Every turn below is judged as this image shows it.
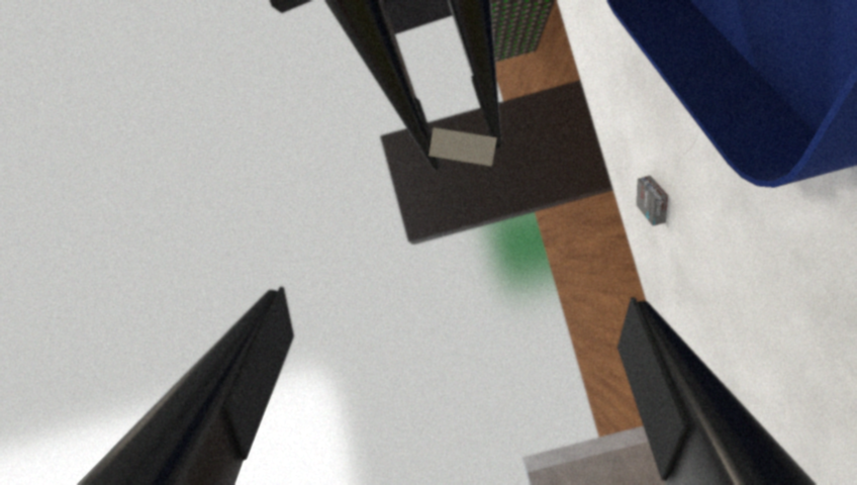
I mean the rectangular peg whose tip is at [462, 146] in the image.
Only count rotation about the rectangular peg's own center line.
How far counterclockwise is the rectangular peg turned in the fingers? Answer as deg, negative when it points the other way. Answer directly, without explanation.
-28.6
